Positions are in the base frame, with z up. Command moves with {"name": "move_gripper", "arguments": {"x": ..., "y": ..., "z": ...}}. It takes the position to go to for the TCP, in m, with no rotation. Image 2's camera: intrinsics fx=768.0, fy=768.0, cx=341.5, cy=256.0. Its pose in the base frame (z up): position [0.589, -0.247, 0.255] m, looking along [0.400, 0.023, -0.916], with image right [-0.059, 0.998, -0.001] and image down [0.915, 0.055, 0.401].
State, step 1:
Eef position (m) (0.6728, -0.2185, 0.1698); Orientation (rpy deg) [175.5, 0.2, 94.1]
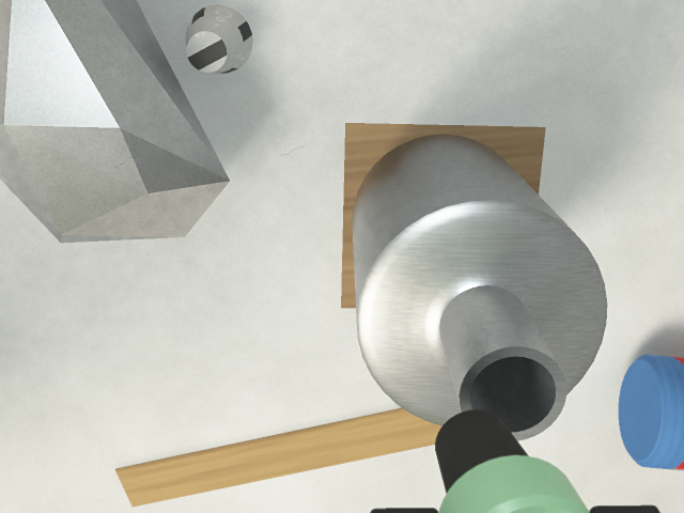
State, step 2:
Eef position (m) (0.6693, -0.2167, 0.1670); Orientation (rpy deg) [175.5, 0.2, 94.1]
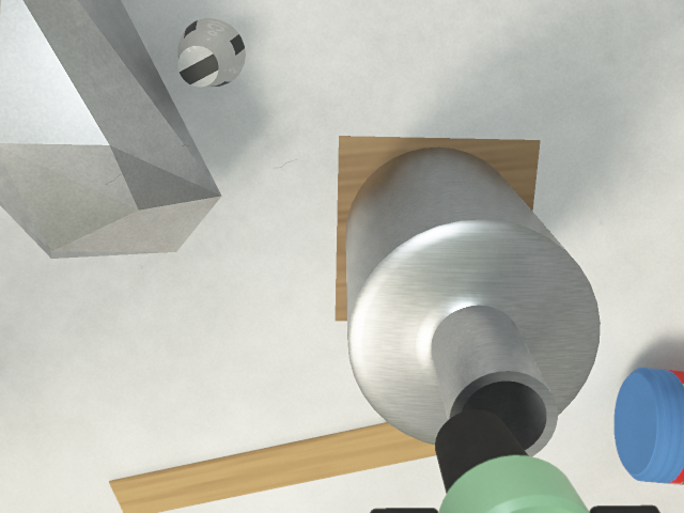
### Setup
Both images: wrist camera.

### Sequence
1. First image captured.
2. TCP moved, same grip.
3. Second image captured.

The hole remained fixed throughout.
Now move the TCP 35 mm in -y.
{"name": "move_gripper", "arguments": {"x": 0.6693, "y": -0.2517, "z": 0.1670}}
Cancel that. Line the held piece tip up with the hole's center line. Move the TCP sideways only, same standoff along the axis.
{"name": "move_gripper", "arguments": {"x": 0.6688, "y": -0.2097, "z": 0.1670}}
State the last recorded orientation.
[175.5, 0.2, 94.1]
